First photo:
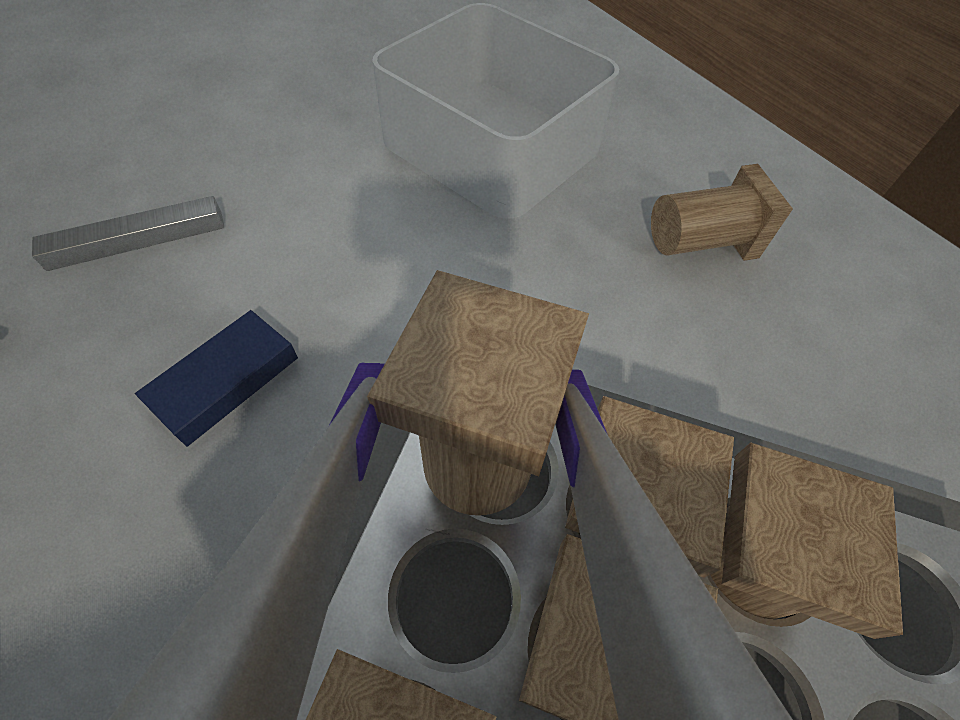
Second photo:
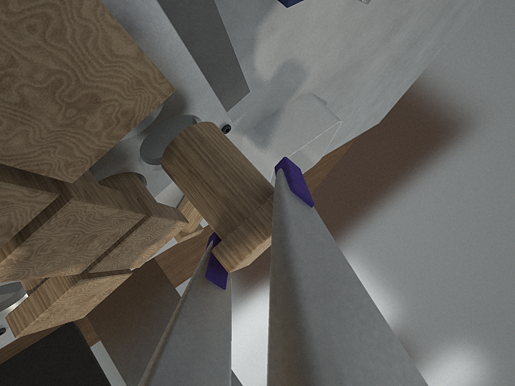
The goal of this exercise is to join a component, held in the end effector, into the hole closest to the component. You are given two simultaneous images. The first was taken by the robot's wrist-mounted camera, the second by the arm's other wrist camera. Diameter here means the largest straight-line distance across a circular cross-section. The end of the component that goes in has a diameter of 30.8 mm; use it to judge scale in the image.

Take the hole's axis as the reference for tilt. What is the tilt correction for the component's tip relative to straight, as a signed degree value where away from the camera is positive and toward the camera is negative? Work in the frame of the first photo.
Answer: +1.9°

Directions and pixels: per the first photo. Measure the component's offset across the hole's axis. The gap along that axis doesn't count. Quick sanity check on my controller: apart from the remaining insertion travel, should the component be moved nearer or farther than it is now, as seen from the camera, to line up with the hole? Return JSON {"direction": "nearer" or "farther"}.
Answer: {"direction": "farther"}

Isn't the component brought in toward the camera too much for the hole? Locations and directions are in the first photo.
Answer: Yes

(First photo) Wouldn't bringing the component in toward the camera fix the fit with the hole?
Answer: No

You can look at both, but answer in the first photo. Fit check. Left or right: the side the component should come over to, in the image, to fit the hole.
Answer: Right

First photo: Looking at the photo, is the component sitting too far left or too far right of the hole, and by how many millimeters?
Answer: Too far left, 6.9 mm
